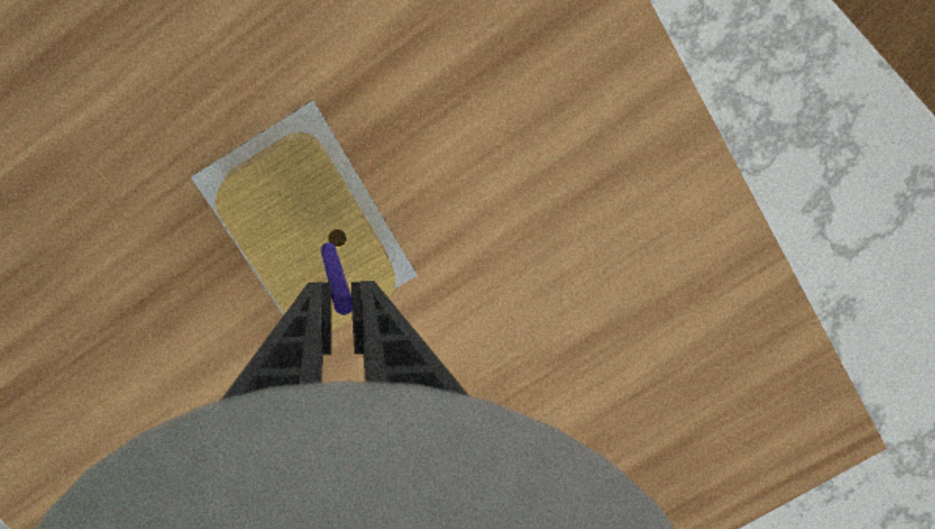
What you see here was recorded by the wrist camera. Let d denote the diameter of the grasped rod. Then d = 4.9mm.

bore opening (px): [337, 238]
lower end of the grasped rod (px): [328, 249]
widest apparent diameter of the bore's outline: 18 px
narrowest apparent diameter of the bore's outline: 17 px
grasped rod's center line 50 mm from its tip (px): [342, 299]
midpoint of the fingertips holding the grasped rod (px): [341, 297]
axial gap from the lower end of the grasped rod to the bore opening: 19.9 mm
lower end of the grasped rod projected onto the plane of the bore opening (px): [326, 233]
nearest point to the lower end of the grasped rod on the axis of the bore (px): [340, 254]
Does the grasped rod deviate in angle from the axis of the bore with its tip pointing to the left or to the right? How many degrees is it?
left, 2°
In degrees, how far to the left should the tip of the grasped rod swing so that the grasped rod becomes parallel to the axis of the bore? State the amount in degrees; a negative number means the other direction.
-2
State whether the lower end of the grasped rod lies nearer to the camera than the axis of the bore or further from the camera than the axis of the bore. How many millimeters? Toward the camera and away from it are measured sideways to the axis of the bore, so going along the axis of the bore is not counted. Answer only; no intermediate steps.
nearer, 2.2 mm
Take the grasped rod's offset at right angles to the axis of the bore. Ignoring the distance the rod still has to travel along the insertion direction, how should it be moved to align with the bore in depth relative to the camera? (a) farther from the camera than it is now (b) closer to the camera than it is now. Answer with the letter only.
a
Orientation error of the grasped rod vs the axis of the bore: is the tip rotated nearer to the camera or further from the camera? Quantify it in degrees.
further, 1°
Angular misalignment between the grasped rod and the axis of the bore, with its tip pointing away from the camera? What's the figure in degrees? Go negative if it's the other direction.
1
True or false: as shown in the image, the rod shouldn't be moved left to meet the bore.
True
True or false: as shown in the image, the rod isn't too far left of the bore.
False
